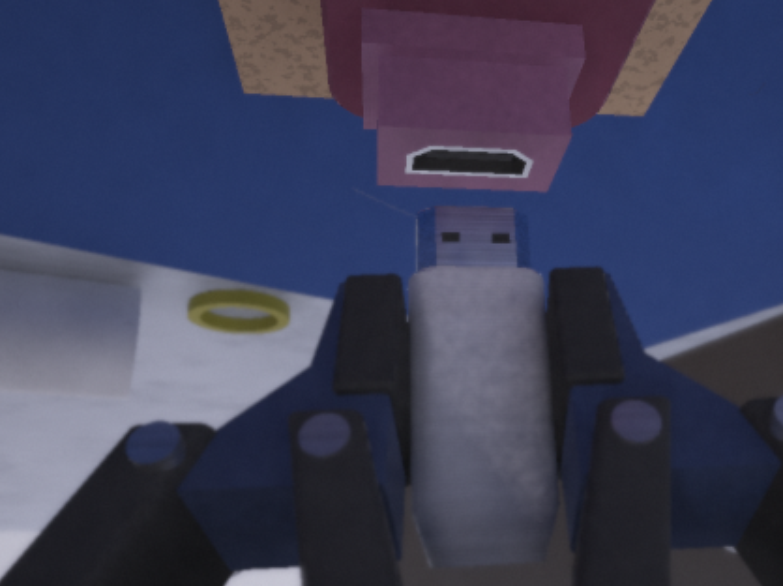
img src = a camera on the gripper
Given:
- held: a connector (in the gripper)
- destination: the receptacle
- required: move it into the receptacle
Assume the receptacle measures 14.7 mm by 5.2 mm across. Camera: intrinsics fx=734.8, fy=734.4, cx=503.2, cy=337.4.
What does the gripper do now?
It's lined up and straight, so slide it straight in.
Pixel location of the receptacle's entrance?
[470, 161]
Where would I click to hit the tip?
[472, 214]
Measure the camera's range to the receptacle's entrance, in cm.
9.8 cm
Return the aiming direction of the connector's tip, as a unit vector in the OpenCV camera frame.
[-0.05, -0.96, 0.29]
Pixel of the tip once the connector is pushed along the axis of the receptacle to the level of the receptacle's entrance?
[470, 162]
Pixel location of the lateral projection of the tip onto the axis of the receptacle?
[472, 214]
